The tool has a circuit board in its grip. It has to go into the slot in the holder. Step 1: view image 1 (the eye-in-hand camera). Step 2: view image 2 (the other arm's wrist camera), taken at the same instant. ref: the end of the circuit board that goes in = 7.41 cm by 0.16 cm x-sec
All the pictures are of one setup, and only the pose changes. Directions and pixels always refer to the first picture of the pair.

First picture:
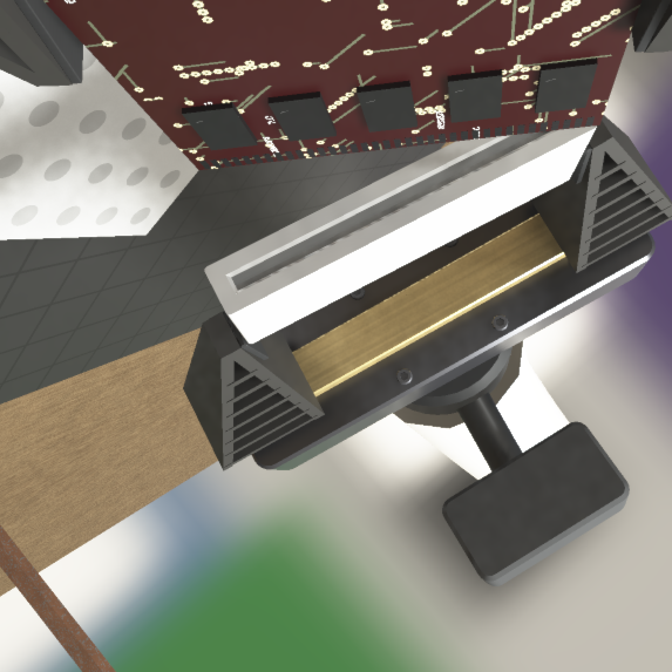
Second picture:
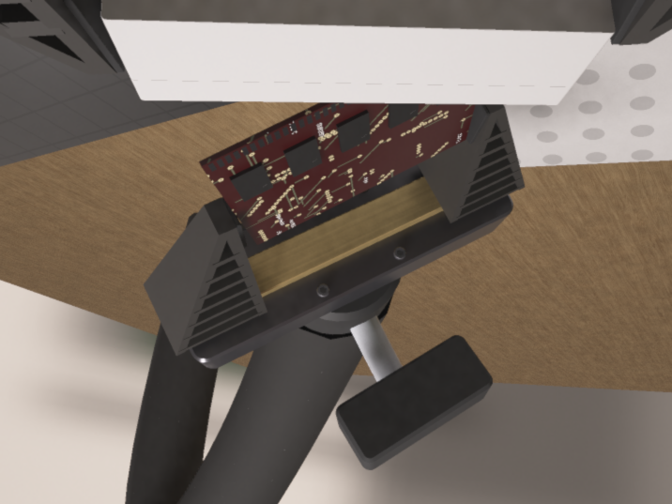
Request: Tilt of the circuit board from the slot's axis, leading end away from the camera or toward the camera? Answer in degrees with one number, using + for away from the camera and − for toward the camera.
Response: 4

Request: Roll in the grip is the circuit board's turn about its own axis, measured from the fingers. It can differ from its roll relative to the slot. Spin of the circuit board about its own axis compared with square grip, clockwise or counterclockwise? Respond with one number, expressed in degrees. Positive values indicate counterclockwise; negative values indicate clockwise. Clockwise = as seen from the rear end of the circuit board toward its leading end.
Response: 0

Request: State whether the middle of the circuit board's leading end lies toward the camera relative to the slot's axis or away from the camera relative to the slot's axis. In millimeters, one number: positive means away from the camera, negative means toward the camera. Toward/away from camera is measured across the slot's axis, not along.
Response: 4.2

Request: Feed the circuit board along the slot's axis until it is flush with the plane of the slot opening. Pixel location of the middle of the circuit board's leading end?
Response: (392, 176)

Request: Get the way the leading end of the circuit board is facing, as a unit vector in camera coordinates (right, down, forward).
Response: [0.12, 0.16, 0.98]

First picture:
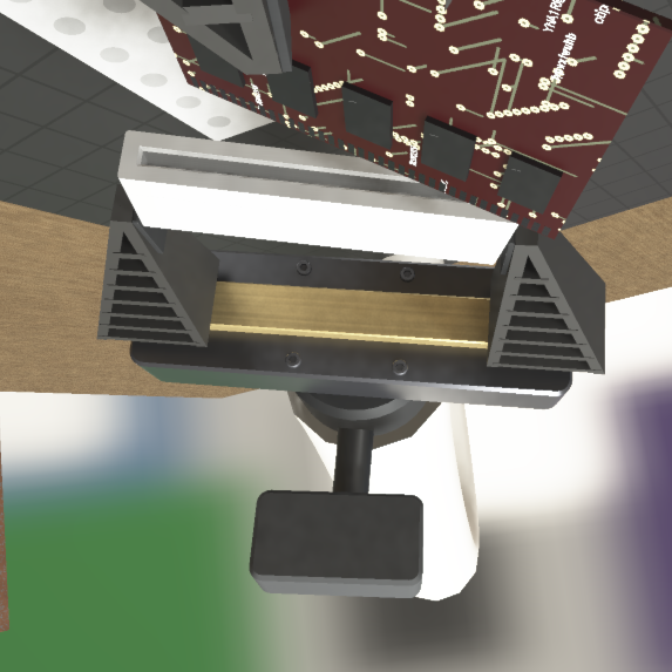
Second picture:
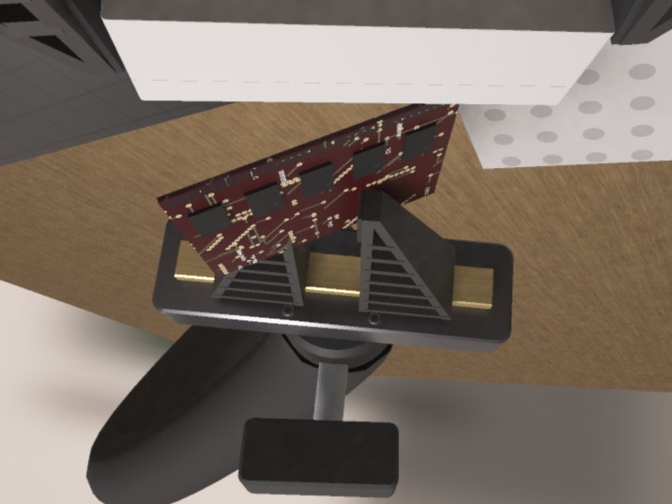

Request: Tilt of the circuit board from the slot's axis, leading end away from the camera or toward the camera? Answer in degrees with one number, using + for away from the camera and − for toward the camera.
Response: 2

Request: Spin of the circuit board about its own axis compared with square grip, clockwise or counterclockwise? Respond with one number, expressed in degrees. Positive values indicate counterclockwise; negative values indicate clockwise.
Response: -28

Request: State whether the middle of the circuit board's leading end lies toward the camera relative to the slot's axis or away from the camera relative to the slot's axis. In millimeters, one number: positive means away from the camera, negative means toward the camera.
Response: -4.9

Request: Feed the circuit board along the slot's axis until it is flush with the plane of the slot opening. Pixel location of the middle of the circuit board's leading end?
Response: (361, 202)

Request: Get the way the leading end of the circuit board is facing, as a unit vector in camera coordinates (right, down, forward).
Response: [0.01, 0.22, 0.98]

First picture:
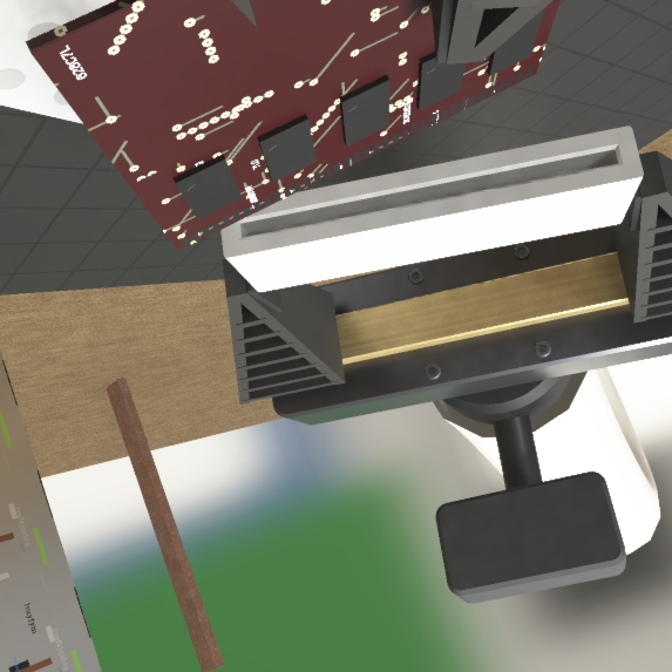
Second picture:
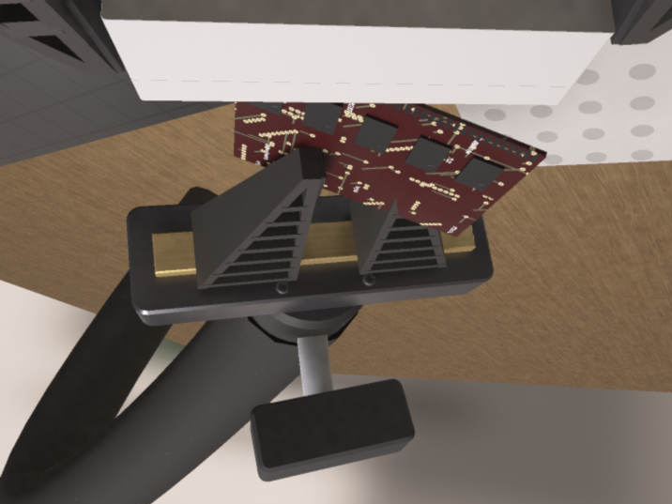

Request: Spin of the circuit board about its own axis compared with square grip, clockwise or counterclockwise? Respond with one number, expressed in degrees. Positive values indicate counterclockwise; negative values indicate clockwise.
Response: 25

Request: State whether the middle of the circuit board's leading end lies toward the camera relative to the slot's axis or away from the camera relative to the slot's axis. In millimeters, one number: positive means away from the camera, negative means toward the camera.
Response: 4.3

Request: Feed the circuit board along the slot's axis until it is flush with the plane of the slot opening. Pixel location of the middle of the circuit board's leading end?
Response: (369, 186)

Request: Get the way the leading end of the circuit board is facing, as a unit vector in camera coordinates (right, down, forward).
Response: [0.01, 0.22, 0.98]

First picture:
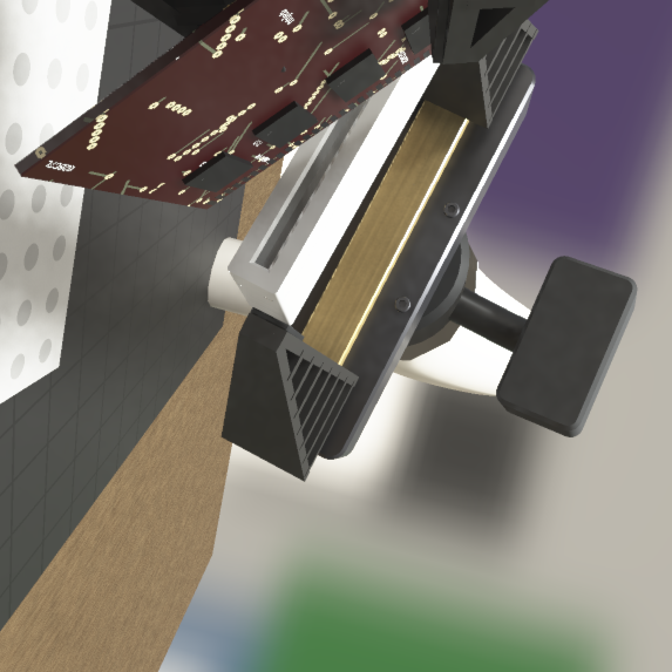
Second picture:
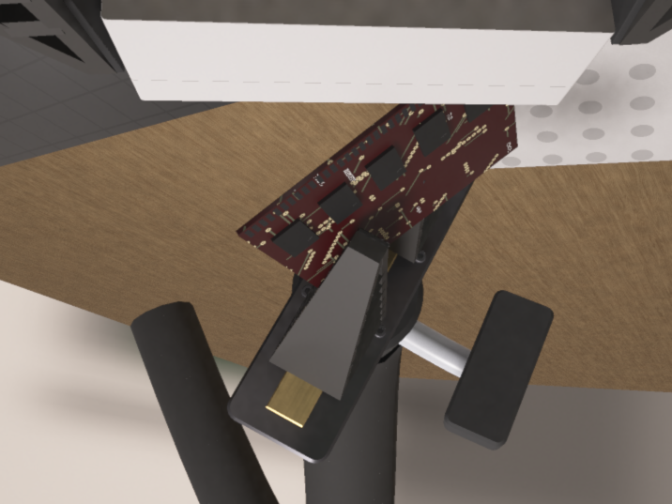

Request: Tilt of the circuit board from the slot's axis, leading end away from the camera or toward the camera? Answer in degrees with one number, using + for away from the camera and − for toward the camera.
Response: 19

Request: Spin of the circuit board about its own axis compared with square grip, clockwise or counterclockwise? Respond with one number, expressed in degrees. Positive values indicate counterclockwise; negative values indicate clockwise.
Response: 29

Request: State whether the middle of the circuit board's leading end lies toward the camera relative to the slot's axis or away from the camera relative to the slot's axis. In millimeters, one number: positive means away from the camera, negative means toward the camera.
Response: -5.5

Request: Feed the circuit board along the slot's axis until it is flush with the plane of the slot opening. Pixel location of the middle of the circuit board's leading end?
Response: (367, 130)

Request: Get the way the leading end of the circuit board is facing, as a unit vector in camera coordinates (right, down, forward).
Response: [0.15, -0.11, 0.98]

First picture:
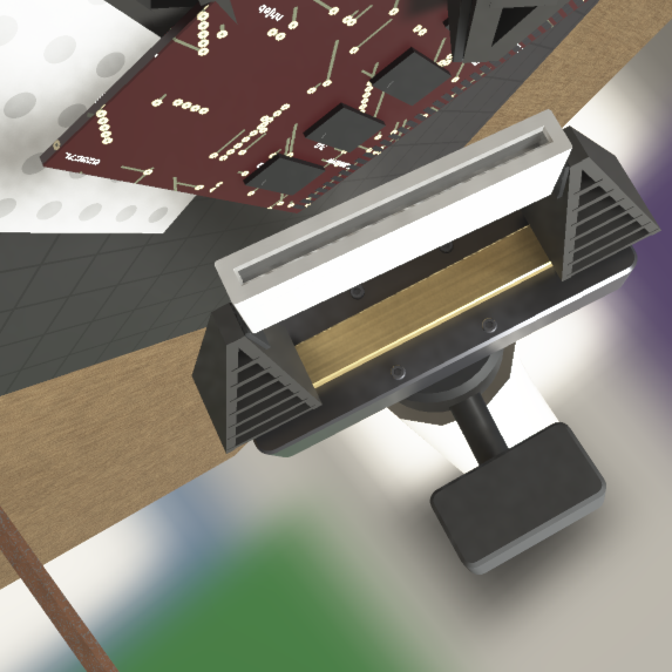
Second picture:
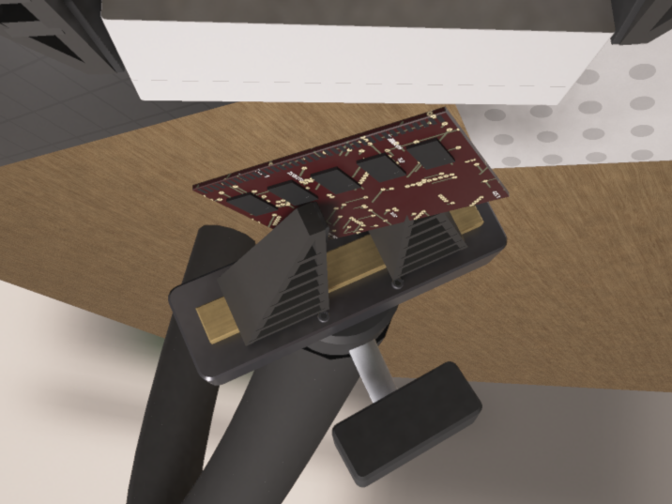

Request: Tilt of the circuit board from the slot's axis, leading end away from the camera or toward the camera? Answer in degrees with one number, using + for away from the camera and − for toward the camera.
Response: 19

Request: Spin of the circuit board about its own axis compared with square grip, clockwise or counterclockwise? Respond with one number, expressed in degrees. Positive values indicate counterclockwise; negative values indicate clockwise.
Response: 25

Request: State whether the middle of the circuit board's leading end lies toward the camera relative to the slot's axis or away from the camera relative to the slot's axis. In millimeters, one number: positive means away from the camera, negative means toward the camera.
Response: 5.2

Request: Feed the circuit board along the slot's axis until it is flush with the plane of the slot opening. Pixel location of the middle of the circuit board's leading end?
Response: (435, 185)

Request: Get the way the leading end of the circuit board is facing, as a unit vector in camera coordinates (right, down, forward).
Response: [0.48, -0.05, 0.88]
